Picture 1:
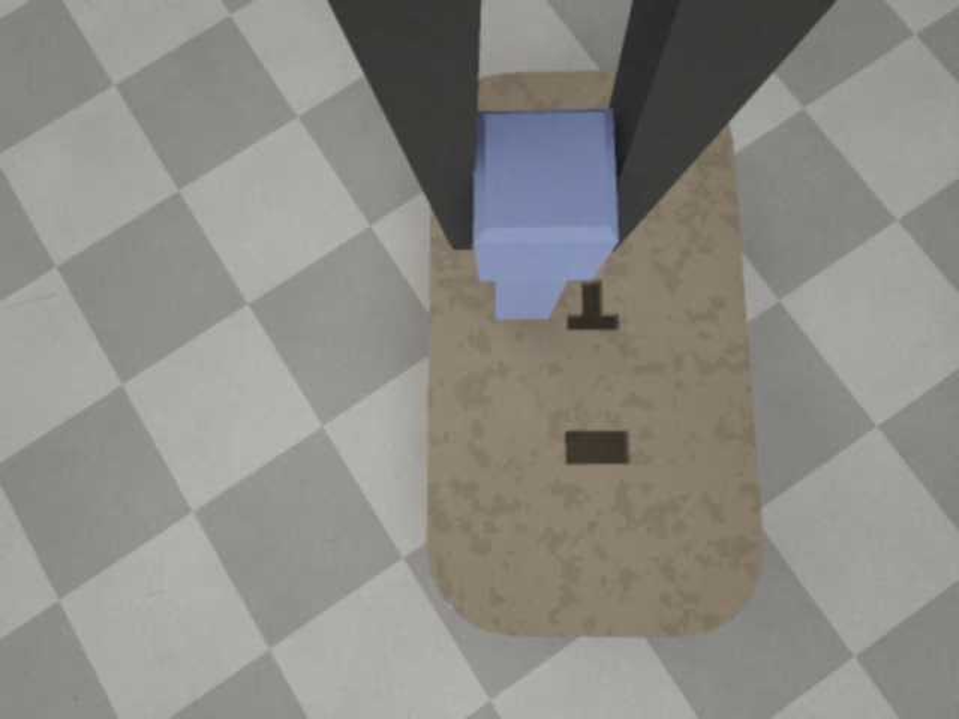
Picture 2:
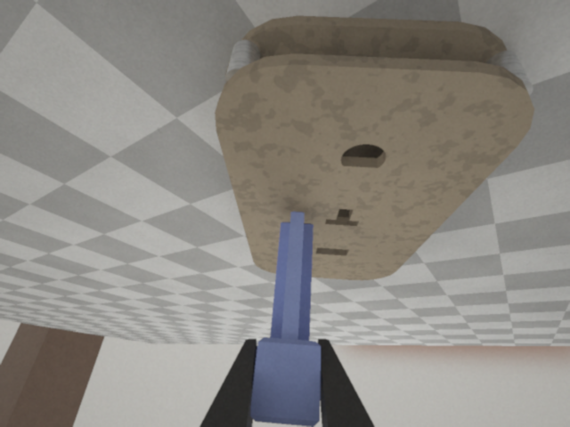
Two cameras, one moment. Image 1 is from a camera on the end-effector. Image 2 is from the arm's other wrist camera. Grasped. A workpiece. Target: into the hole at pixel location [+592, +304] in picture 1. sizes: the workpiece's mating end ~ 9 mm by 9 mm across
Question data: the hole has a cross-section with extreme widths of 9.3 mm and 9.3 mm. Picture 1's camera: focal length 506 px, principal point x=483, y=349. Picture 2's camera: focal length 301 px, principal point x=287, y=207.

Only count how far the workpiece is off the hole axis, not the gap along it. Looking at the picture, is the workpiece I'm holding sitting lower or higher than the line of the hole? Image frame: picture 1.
higher

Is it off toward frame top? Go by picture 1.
Yes

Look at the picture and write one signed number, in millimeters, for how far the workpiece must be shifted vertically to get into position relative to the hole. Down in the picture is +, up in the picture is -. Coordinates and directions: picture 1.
+1 mm

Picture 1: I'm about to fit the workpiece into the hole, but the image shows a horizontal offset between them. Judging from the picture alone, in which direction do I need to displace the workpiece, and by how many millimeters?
Right, 13 mm.

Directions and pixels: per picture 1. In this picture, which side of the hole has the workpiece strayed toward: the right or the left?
It has strayed toward the left.
